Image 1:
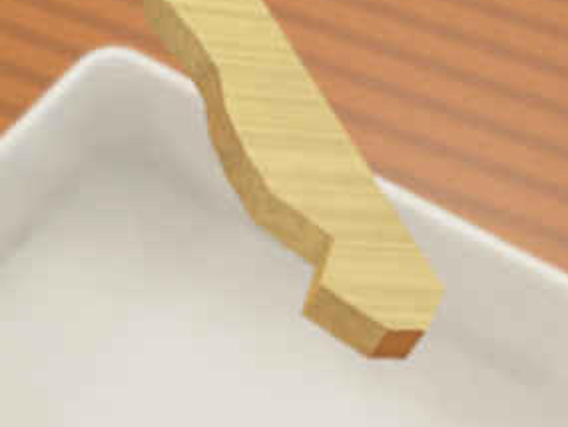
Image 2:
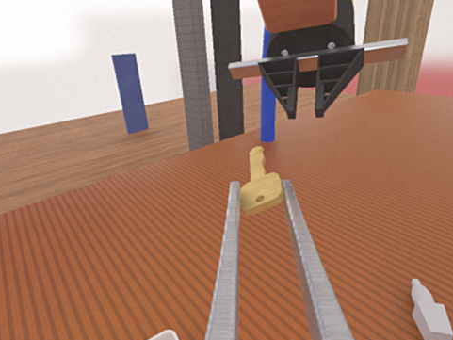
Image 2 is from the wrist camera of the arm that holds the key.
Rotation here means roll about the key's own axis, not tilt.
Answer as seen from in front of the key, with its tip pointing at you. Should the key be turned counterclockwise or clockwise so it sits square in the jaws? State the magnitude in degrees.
Counterclockwise, 26 degrees
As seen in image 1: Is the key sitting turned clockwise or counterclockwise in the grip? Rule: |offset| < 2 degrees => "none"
Clockwise
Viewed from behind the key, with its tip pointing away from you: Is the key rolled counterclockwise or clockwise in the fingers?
Counterclockwise
